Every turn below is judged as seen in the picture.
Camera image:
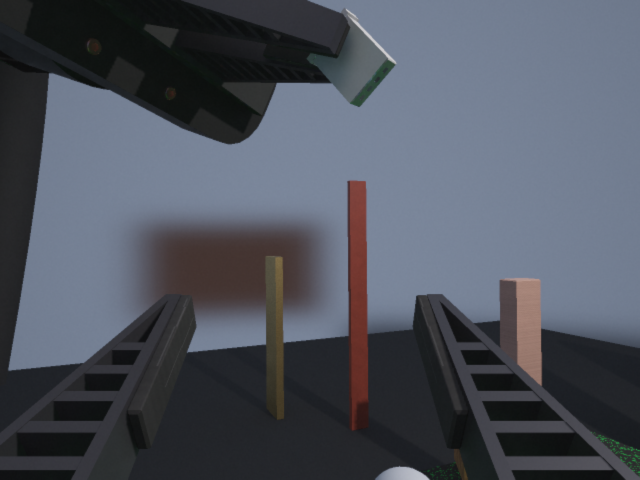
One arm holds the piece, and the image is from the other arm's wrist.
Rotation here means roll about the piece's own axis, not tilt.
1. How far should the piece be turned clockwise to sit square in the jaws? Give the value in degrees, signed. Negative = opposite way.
14
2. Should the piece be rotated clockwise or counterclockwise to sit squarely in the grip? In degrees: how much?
14° clockwise
